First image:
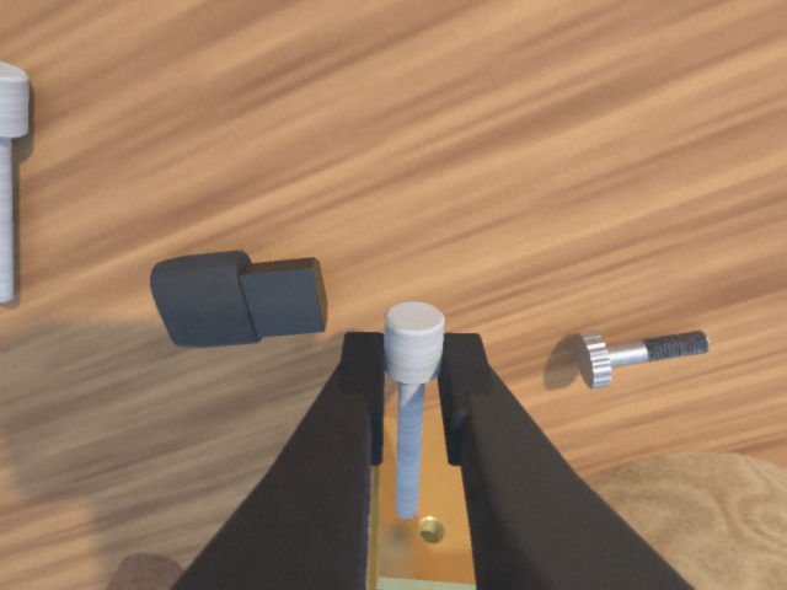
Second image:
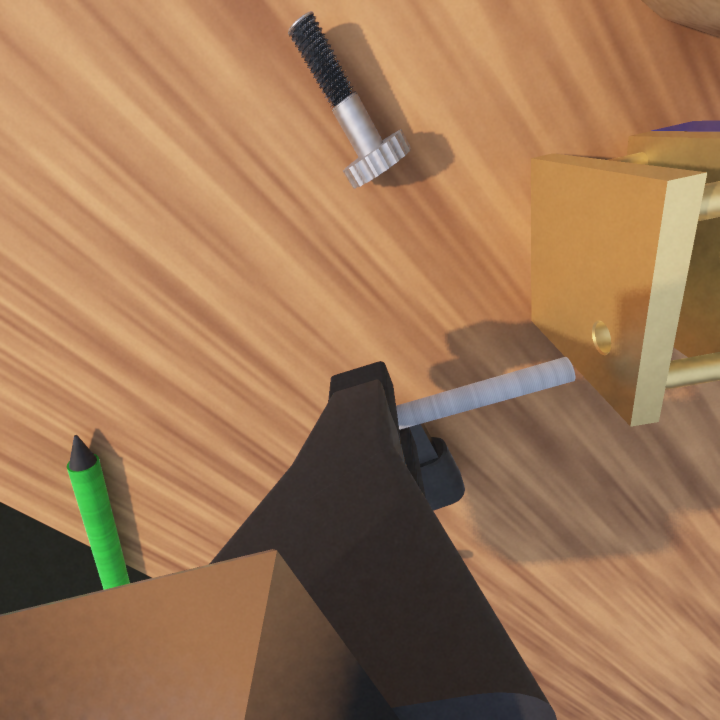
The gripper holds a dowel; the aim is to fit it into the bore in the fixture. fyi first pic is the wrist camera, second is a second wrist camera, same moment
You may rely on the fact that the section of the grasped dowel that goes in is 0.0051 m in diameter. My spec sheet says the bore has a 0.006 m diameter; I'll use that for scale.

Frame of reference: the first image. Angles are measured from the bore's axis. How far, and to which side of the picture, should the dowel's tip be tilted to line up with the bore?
7.8° to the left

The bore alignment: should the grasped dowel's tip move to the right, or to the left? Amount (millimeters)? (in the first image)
6.9 mm right

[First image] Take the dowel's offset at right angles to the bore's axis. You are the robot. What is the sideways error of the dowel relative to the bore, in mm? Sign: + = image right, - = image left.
-6.9 mm

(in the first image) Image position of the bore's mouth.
(431, 530)

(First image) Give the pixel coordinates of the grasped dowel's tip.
(406, 508)

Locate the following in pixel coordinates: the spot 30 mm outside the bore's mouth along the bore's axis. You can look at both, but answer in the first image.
(460, 441)

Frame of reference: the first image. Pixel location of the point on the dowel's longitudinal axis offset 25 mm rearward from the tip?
(409, 430)

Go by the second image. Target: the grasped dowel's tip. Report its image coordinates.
(569, 368)

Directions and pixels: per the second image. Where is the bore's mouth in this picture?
(601, 337)

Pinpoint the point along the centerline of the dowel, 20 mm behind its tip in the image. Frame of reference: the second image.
(471, 396)

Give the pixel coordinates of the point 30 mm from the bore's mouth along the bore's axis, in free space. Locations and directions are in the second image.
(442, 367)

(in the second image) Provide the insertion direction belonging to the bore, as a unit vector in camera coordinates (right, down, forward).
[0.98, -0.19, -0.09]

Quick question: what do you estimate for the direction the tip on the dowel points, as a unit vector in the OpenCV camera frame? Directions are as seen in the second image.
[0.94, -0.29, -0.17]

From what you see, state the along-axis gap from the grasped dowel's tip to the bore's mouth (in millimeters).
4.9

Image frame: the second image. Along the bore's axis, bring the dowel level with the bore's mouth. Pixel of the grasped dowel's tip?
(594, 364)

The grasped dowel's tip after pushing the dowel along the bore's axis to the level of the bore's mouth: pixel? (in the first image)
(402, 521)

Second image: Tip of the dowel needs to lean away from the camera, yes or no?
Yes

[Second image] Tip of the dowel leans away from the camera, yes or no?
No
